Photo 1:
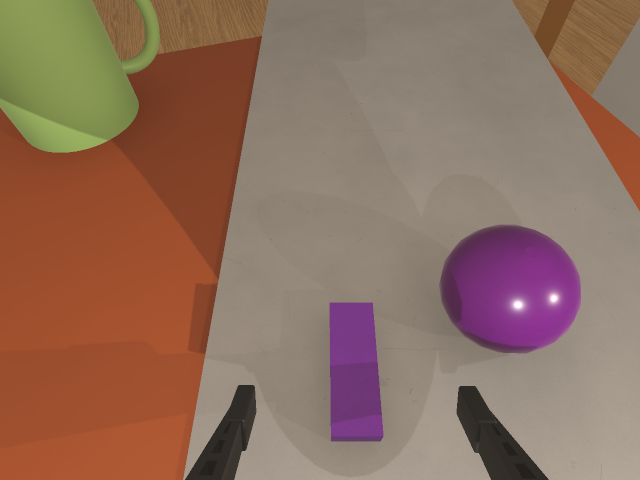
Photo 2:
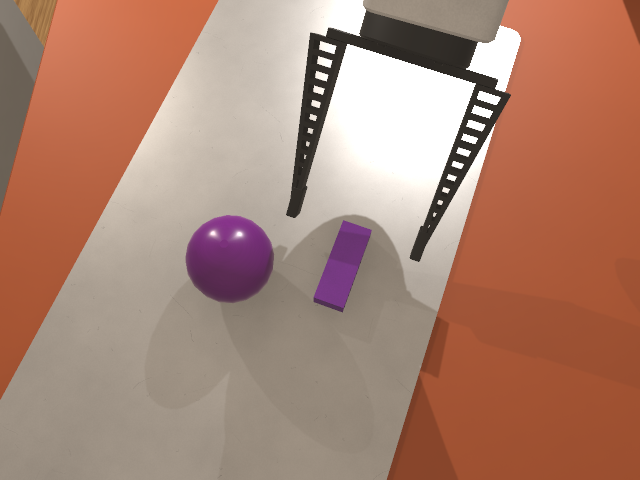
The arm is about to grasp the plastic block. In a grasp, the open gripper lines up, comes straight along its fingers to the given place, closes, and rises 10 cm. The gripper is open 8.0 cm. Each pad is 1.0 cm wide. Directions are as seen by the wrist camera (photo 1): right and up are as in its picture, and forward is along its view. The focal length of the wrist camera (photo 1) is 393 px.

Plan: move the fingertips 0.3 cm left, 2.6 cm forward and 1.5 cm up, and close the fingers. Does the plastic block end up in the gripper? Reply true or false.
true

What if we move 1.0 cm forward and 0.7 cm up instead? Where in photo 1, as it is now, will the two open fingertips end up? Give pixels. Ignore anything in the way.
(259, 373) and (449, 374)

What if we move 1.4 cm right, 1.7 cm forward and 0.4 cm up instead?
(292, 374) and (474, 374)

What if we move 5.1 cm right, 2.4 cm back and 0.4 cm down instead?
(394, 440) and (634, 442)

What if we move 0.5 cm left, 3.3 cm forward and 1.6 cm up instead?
(256, 338) and (422, 338)
